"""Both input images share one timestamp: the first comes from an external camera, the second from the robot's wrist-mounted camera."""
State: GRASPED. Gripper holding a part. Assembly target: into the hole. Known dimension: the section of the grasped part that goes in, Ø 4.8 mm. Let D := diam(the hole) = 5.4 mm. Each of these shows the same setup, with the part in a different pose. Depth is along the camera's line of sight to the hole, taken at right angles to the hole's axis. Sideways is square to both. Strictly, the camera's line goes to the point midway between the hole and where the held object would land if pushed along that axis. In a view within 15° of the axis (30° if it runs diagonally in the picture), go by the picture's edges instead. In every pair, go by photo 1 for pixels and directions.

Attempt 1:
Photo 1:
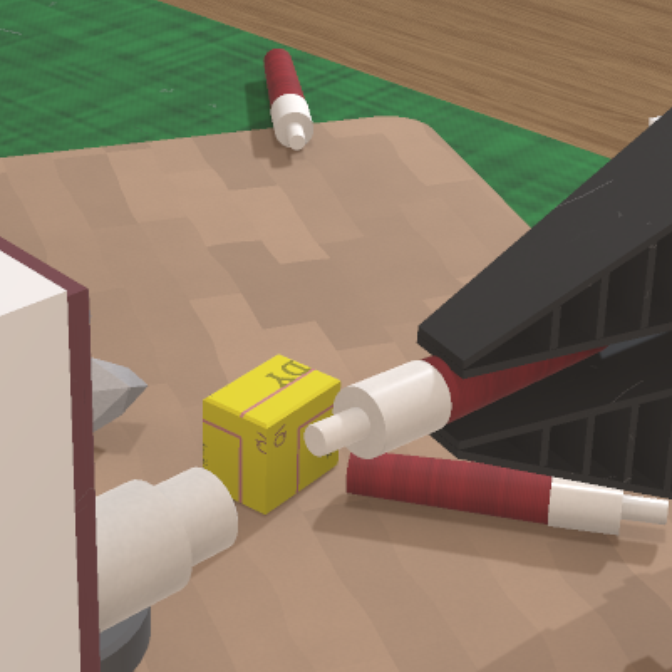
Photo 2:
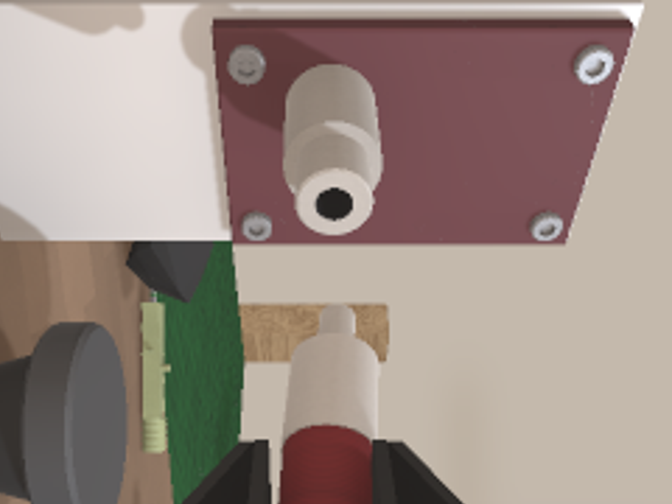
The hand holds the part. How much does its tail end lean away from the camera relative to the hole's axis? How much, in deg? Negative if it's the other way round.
3

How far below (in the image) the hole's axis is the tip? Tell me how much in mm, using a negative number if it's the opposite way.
-1.8

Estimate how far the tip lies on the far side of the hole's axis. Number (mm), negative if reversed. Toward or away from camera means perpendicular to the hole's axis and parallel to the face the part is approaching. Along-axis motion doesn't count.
2.0
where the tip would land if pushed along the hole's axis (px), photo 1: (199,498)

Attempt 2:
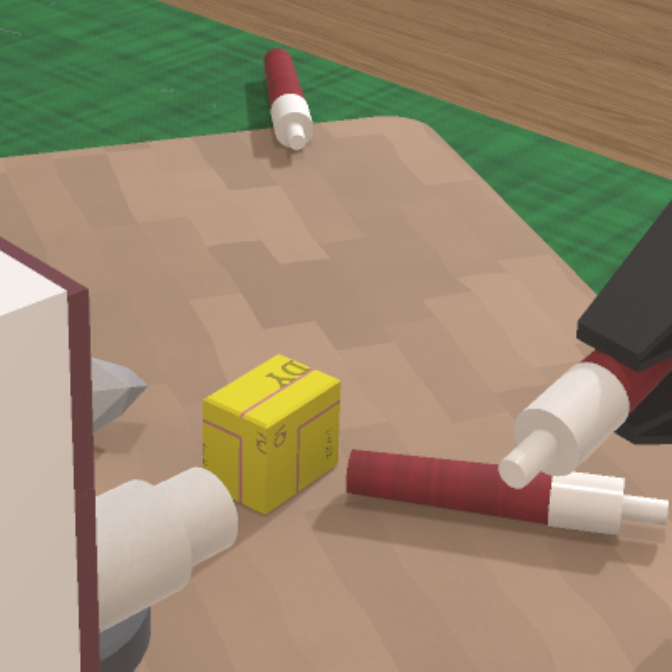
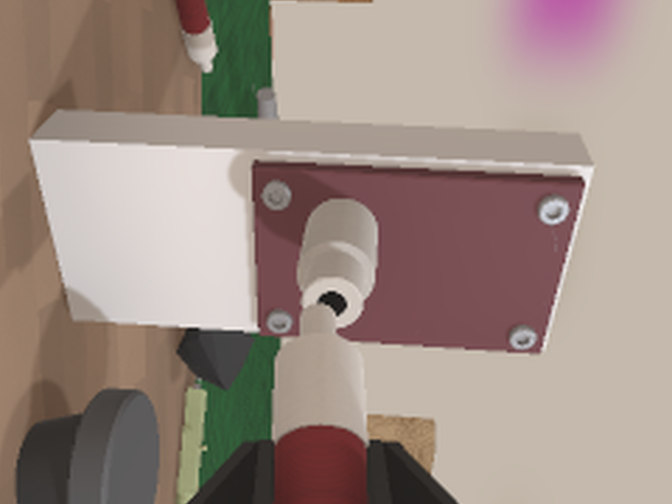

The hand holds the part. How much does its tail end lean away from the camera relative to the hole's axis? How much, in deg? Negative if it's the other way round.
2

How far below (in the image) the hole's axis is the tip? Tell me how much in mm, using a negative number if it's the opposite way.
15.4

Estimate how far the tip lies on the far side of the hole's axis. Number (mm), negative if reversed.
-16.3
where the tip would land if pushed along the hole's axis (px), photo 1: (324,580)
